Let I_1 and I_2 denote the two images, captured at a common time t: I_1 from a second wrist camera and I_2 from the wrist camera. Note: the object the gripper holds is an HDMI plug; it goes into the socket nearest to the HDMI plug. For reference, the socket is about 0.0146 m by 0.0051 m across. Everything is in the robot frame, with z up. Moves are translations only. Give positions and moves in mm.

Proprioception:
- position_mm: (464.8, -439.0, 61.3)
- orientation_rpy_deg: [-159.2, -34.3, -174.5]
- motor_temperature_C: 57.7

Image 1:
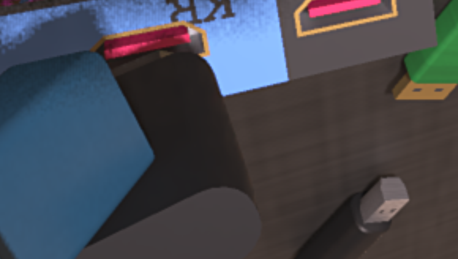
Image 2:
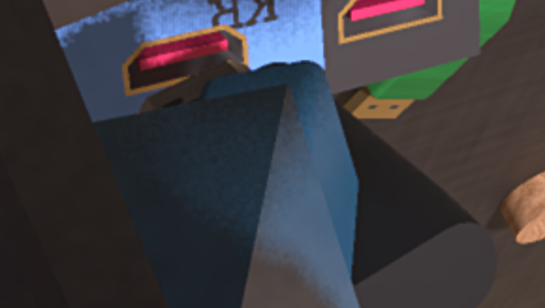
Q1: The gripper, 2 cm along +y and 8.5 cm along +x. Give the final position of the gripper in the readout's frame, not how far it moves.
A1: (549.8, -419.0, 61.3)
